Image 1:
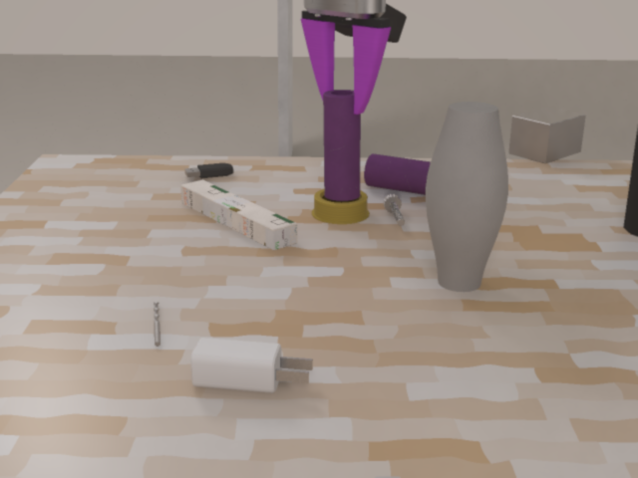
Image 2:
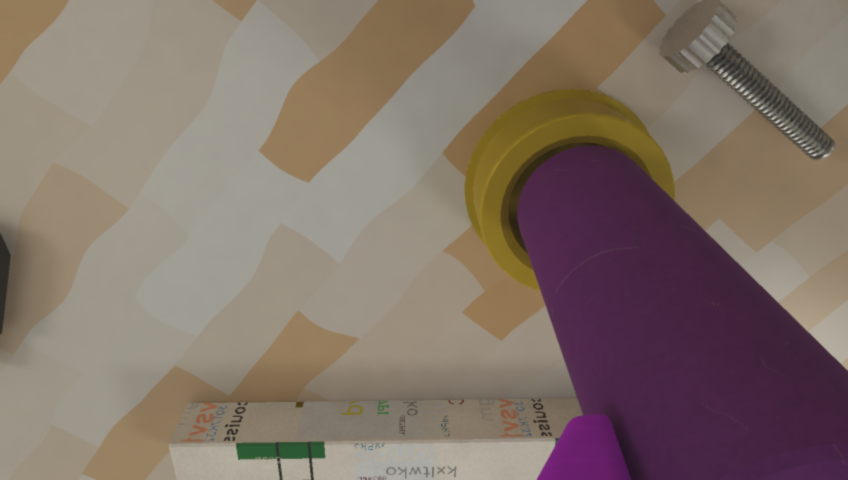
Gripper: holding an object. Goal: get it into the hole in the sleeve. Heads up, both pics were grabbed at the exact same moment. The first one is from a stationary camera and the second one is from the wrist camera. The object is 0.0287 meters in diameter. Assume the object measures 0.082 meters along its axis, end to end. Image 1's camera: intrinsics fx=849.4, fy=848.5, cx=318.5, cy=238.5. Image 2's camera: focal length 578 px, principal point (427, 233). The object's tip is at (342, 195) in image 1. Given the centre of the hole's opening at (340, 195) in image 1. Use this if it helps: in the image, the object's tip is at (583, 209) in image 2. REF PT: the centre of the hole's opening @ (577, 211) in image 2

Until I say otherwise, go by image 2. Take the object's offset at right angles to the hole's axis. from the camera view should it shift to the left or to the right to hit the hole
to the left
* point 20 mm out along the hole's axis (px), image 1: (341, 171)
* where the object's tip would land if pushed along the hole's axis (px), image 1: (342, 195)
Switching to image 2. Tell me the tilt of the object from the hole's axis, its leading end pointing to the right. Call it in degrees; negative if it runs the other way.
1.9
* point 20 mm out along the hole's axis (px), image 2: (606, 253)
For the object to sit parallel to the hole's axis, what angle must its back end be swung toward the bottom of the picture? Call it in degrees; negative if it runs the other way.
-0.1
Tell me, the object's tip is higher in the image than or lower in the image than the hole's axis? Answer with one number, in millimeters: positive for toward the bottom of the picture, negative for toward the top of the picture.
-0.6
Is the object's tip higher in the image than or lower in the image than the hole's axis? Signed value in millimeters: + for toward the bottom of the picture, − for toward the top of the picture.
-0.6
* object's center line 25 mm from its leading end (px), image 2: (617, 264)
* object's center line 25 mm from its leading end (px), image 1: (342, 164)
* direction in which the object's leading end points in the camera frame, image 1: [0.01, 0.93, 0.36]
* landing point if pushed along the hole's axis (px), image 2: (582, 208)
